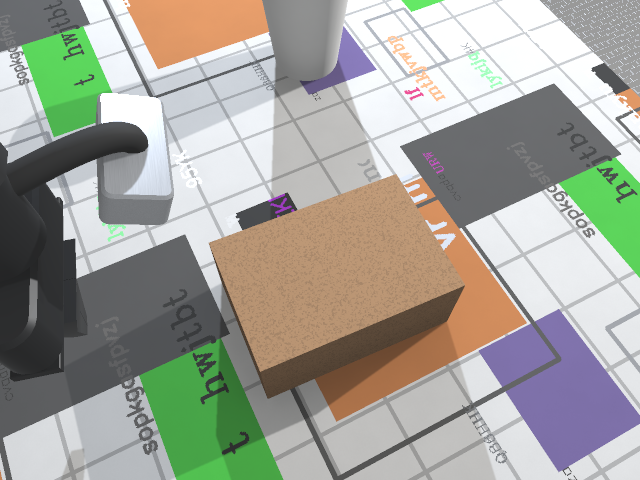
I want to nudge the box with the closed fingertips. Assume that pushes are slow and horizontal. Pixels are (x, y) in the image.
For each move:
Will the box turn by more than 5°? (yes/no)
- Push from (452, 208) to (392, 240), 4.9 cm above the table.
no
